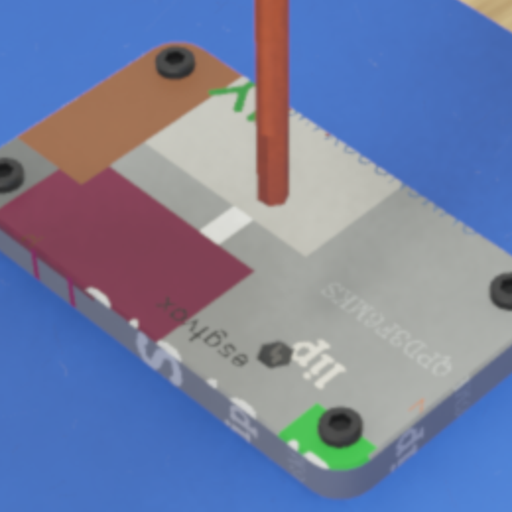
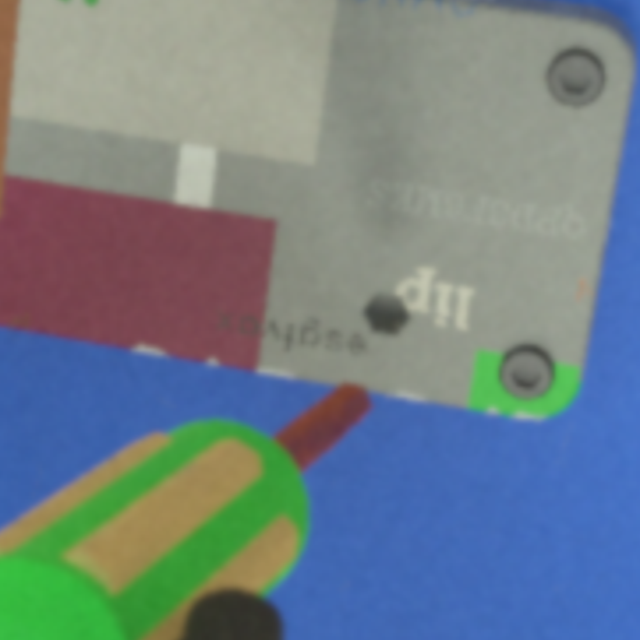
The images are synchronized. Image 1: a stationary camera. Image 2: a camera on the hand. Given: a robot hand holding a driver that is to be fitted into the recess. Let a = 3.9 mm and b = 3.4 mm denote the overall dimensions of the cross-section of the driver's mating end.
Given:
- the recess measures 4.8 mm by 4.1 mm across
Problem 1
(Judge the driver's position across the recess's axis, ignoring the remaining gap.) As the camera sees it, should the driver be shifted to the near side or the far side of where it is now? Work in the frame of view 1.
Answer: the near side
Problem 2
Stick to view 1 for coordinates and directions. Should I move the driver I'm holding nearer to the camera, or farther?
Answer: I should move it nearer.
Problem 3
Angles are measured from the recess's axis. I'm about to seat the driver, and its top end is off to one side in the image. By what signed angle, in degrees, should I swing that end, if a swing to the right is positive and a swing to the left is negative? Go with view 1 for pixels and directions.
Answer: -2.5°
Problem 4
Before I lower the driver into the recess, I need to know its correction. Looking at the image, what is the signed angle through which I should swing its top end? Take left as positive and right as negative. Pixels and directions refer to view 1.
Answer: 2.5°
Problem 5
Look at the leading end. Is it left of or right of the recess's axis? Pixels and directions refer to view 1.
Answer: Right
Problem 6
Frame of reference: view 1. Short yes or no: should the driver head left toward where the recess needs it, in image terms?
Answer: Yes
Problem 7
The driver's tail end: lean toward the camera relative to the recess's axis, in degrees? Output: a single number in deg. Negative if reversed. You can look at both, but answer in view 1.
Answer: -11.7
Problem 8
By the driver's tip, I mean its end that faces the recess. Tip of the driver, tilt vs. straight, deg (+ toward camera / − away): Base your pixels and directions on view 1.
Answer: 11.7°
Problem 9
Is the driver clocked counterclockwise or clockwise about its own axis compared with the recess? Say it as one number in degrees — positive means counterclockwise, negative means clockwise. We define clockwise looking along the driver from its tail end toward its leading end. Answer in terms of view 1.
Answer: 0.0
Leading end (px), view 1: (273, 199)
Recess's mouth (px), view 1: (275, 353)
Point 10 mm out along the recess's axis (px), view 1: (272, 299)
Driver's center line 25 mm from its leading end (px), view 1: (271, 13)
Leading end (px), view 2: (352, 401)
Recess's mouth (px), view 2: (386, 314)
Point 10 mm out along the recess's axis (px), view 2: (374, 349)
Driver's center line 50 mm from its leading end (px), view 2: (196, 528)
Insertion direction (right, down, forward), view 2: [0.20, -0.32, 0.93]
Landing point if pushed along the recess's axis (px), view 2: (387, 303)
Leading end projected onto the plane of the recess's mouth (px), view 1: (282, 348)
